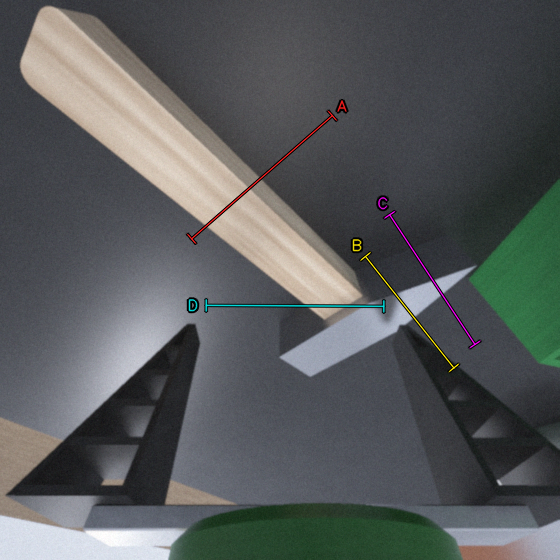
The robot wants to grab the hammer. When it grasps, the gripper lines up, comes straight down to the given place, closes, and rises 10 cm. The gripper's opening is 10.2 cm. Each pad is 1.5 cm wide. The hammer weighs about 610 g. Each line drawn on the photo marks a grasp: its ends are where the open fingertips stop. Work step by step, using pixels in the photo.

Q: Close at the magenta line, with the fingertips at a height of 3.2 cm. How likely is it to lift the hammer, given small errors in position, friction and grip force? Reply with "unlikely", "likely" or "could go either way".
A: Open fingertips: (389, 214) and (474, 344)
Way in: clear.
Between the pads: nothing. They close 0.4 cm short of it.
Answer: unlikely
